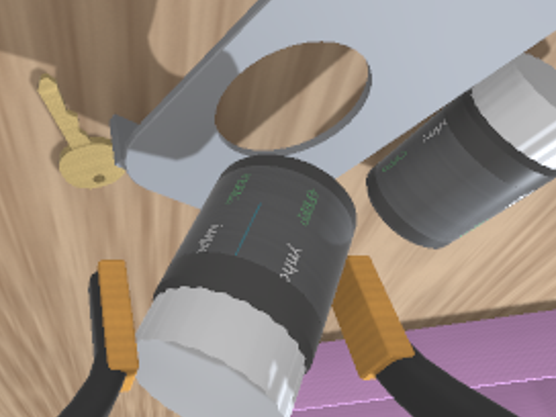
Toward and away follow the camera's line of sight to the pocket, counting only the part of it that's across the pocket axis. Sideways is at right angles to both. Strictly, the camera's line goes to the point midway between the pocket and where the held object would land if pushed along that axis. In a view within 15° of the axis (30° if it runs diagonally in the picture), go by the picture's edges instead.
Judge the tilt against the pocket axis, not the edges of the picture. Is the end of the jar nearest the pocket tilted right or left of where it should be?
right
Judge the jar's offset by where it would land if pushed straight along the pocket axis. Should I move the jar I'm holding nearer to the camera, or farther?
I should move it nearer.
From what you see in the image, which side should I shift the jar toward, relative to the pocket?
The right
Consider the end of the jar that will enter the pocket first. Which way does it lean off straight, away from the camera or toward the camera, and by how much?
Away from the camera, 20.6°
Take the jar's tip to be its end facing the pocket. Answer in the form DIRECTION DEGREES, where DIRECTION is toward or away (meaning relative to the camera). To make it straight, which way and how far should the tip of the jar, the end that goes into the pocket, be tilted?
toward 20.6
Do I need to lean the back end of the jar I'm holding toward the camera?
No.
